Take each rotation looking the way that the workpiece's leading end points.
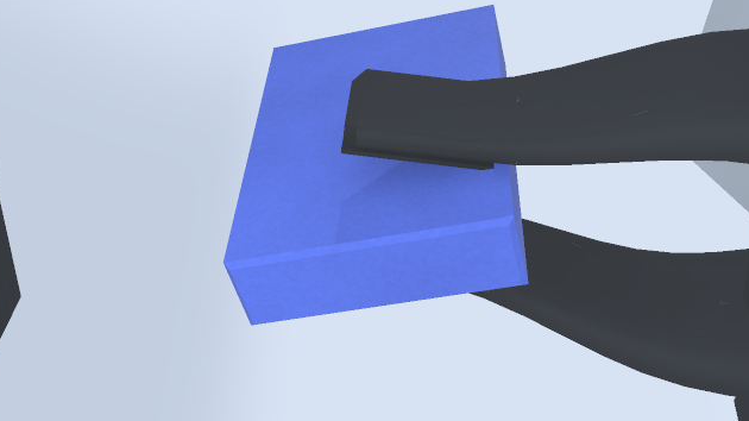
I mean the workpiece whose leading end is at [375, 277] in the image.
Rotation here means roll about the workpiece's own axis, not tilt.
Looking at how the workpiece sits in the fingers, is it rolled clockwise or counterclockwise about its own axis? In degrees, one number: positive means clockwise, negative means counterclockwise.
19

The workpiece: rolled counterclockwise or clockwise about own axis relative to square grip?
Clockwise
